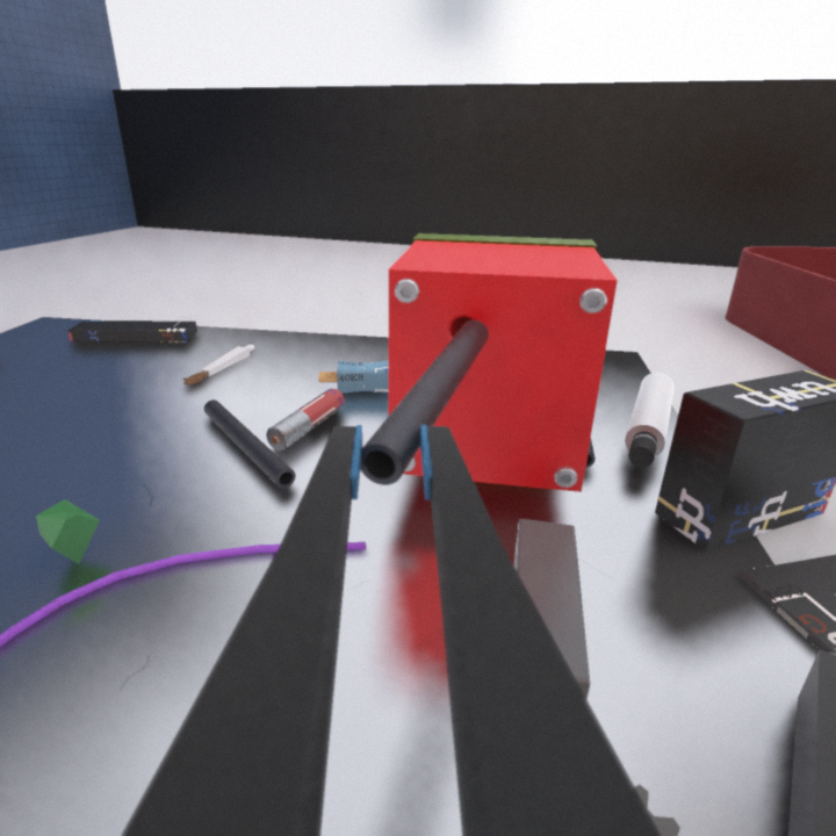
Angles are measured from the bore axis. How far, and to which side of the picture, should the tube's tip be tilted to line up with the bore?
8.2° to the left
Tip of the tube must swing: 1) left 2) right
1
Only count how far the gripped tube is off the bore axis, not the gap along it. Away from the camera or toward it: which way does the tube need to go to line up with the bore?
away
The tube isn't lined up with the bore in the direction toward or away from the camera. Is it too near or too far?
Too near
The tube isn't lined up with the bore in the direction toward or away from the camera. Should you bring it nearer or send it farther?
Farther
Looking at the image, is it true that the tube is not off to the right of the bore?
No
